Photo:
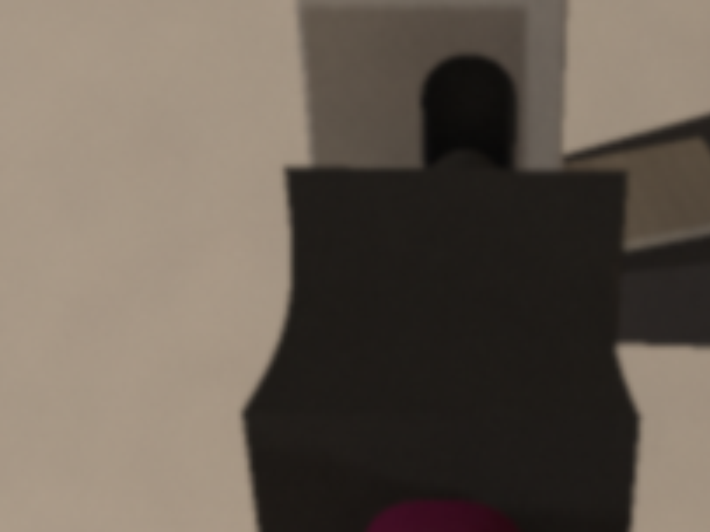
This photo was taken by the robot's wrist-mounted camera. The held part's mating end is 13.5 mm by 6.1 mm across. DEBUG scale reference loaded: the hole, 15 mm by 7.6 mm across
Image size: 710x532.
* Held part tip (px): (465, 211)
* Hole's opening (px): (469, 134)
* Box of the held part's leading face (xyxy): [433, 151, 497, 269]
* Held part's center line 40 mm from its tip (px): (450, 505)
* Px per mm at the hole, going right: 10.6
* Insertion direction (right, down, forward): [0.00, -0.76, 0.65]
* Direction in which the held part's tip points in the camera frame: [0.02, -0.76, 0.65]
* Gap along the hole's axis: 7.9 mm
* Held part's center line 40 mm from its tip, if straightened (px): (461, 505)
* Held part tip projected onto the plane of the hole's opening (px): (466, 163)
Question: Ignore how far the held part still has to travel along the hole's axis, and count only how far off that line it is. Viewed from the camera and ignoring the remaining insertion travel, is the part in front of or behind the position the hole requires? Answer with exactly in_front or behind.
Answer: behind
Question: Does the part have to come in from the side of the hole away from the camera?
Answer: Yes
